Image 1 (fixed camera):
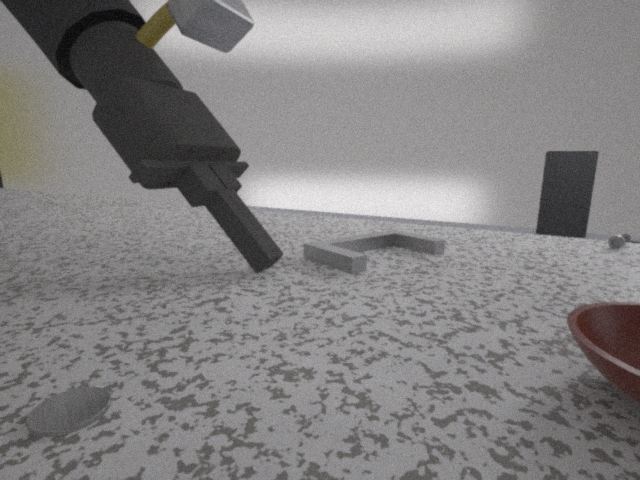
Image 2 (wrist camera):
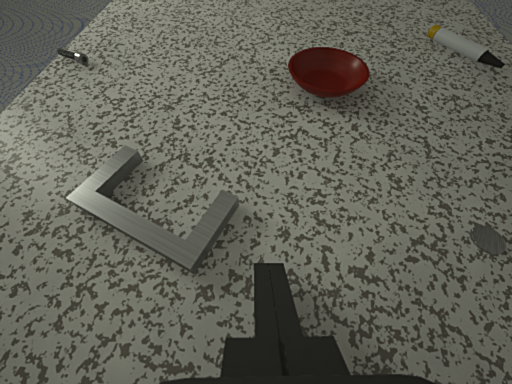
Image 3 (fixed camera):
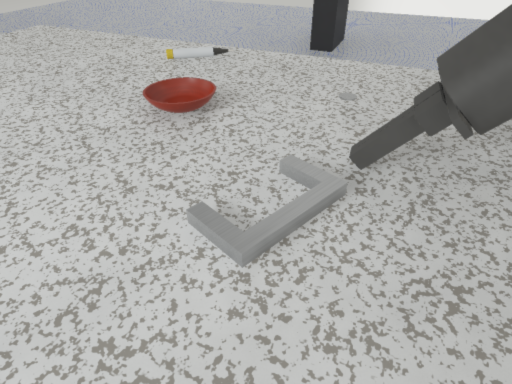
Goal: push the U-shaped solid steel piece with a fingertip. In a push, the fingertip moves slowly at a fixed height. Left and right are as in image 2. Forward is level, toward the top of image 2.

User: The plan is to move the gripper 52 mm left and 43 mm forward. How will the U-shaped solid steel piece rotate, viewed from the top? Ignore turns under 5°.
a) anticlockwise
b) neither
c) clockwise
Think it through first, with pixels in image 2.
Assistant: The push goes from (268, 274) to (195, 215).
In image 2, it goes mostly left.
The center of mass is at (146, 211).
The push's line passes above the center of mass.
Pushing left, above the center of mass, turns it counterclockwise.
Answer: a
